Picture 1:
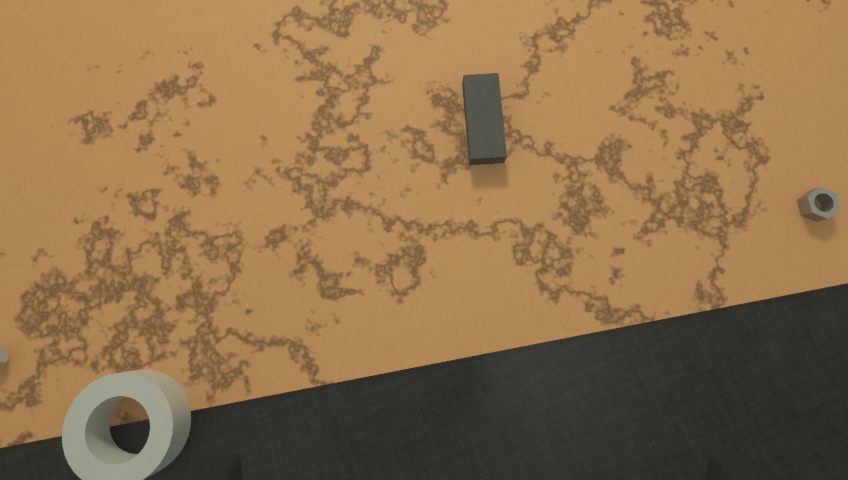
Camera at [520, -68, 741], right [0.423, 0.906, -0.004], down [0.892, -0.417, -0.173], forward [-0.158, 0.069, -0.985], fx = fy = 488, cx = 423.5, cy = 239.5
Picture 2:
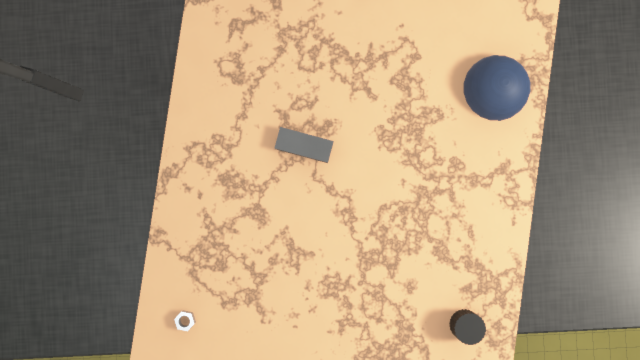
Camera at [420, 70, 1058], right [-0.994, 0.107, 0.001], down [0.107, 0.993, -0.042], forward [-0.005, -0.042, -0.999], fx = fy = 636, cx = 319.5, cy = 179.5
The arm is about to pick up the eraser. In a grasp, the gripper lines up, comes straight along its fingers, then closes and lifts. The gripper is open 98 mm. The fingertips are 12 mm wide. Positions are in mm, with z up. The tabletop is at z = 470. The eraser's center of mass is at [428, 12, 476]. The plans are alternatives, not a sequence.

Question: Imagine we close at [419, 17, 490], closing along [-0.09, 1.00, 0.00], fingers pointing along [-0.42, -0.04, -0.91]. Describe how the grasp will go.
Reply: The fingers miss it, and close on air.

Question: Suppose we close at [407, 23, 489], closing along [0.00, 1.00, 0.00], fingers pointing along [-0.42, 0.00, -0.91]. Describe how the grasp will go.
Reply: The fingers miss it, and close on air.
